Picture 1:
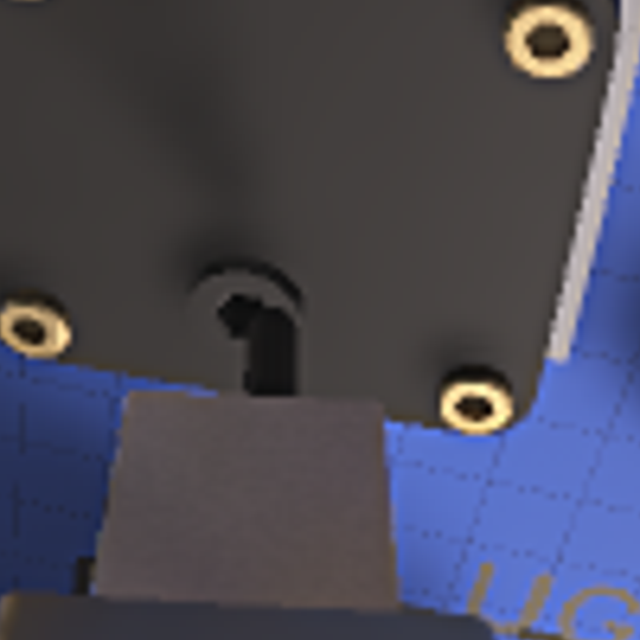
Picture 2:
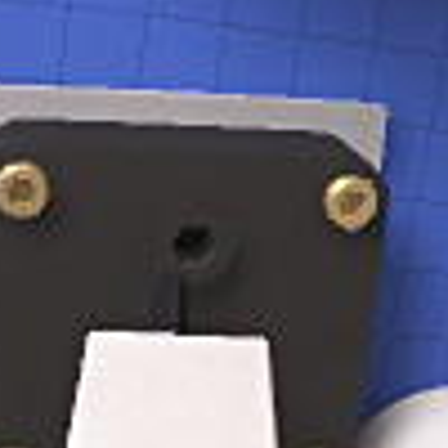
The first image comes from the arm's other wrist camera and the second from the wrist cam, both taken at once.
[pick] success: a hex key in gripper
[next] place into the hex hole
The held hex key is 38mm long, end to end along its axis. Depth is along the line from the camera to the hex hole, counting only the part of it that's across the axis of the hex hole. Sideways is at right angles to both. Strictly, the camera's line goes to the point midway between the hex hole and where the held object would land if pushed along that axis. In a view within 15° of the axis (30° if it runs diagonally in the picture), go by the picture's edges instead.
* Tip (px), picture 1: x=272, y=325
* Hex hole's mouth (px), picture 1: x=243, y=317
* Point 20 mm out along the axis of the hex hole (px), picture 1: x=196, y=479
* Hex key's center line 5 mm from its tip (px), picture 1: x=271, y=356
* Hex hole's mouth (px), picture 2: x=194, y=246
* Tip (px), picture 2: x=171, y=285
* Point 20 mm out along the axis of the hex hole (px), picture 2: x=221, y=301
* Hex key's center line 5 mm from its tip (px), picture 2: x=170, y=306
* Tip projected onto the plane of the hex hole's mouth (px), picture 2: x=167, y=273
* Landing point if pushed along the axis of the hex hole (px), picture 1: x=281, y=292
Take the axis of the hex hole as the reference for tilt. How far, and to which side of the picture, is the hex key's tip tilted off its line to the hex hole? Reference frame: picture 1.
6° to the left
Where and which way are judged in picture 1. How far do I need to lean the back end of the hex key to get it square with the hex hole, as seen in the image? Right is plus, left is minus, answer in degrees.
-6°
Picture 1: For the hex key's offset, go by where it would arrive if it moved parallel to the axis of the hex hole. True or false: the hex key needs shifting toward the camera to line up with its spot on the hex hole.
False
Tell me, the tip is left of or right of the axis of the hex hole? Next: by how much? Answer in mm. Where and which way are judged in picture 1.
Right, 3 mm
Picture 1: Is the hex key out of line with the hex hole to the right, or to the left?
right
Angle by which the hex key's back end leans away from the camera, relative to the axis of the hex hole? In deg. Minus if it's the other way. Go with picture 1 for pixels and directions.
-13
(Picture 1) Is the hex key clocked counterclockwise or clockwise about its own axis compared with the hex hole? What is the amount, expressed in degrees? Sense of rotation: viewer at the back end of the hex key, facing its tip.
Hard to tell from this view: probably between 1° clockwise and 31° counterclockwise. A closer look or another angle would help.
